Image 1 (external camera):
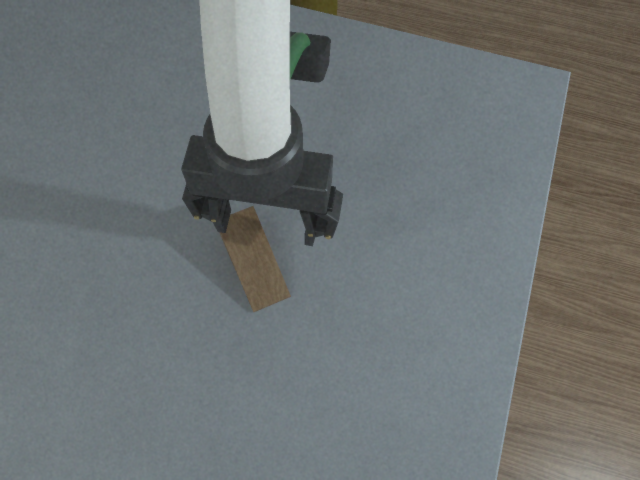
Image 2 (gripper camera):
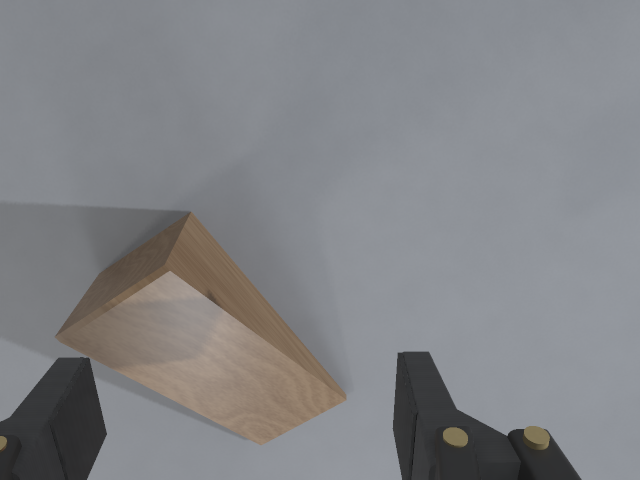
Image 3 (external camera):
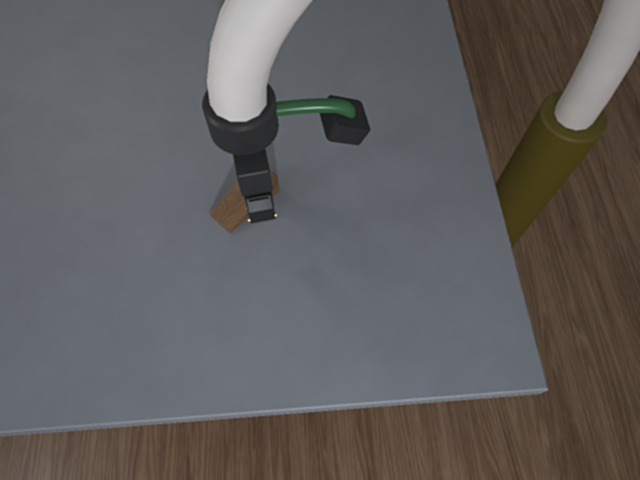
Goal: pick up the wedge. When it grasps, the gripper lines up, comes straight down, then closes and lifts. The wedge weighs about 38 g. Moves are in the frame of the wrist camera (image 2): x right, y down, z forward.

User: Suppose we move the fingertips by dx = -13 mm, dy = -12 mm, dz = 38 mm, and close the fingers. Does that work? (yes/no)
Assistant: no
